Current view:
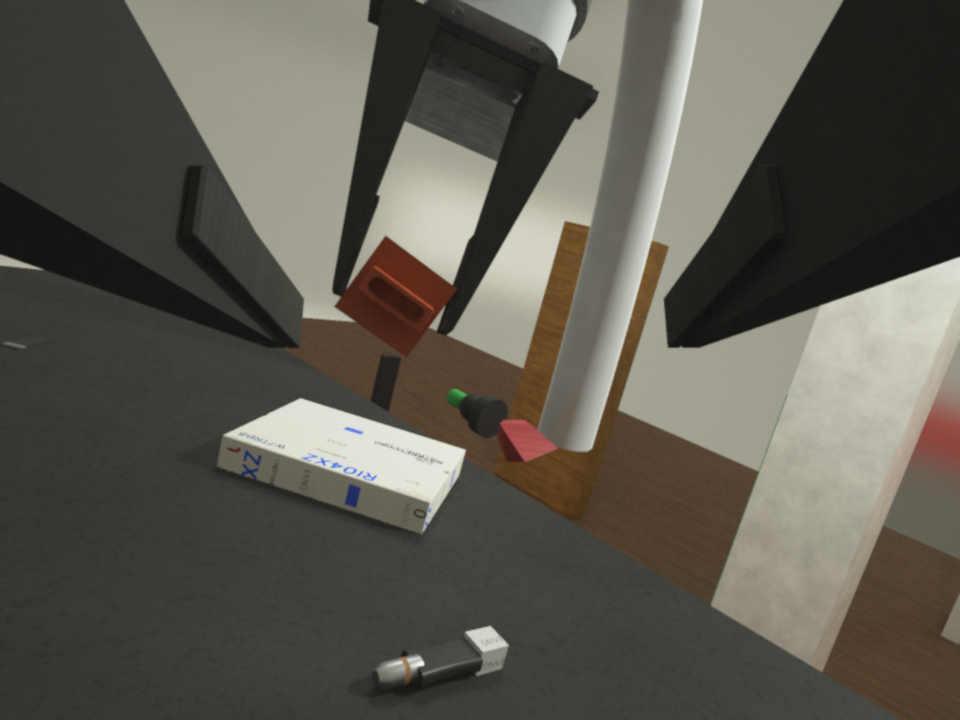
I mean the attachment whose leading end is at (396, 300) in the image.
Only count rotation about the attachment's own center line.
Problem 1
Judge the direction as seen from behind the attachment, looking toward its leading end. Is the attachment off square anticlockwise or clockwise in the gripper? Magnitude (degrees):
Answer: 15° anticlockwise
